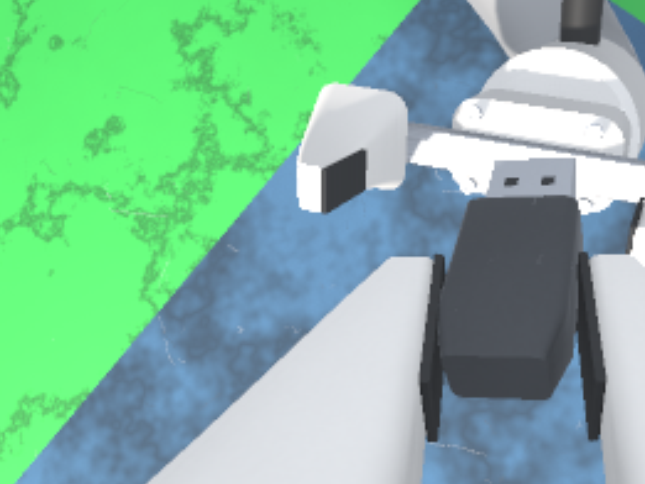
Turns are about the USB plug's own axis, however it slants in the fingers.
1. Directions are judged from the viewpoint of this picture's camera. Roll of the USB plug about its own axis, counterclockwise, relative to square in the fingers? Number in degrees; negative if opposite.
8
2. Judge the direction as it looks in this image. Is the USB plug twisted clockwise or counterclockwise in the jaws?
counterclockwise
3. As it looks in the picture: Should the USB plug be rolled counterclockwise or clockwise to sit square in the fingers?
clockwise
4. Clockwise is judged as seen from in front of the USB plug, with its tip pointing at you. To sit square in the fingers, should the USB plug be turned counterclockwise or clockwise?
counterclockwise
